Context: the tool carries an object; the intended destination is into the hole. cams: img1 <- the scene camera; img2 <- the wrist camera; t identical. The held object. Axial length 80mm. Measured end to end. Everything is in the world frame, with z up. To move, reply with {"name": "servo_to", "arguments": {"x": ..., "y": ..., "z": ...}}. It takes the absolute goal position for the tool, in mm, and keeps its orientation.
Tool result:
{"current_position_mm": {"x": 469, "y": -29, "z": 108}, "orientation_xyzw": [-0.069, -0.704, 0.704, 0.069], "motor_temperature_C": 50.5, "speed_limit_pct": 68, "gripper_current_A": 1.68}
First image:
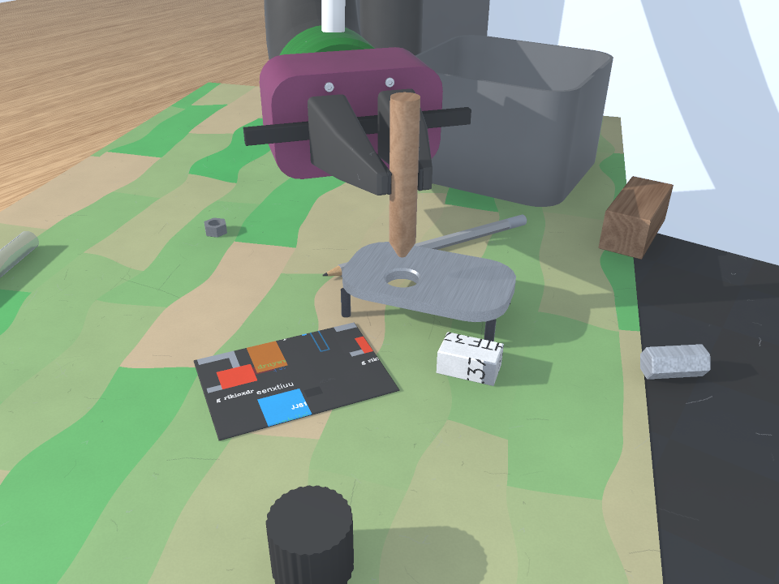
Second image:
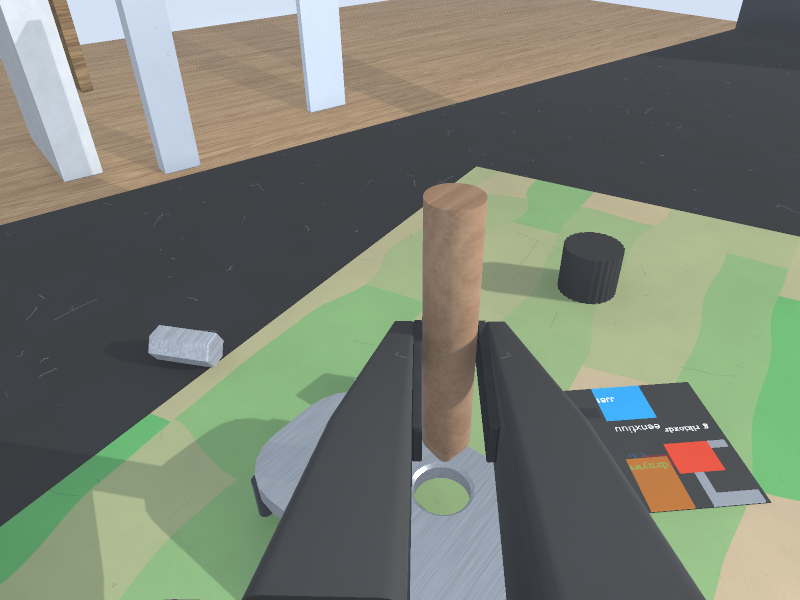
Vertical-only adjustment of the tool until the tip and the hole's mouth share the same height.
{"name": "servo_to", "arguments": {"x": 469, "y": -29, "z": 95}}
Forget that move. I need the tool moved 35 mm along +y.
{"name": "servo_to", "arguments": {"x": 469, "y": 6, "z": 108}}
